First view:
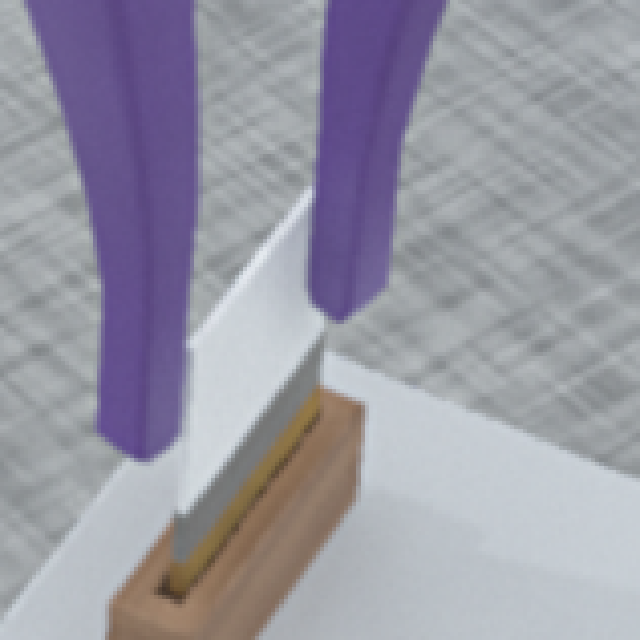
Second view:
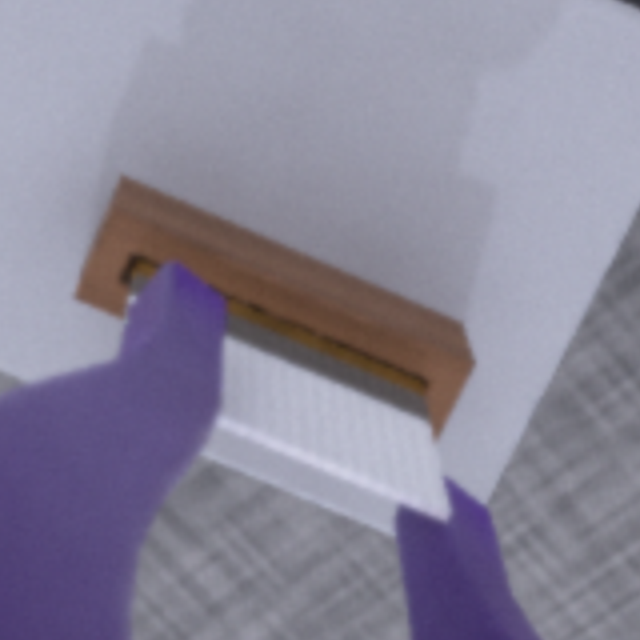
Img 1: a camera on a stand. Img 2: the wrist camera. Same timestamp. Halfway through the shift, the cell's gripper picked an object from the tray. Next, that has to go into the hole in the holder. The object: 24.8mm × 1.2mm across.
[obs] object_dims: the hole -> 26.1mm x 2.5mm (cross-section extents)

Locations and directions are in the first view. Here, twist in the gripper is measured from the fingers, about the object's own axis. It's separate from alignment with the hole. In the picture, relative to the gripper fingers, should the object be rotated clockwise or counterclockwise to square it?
It should be rotated clockwise.
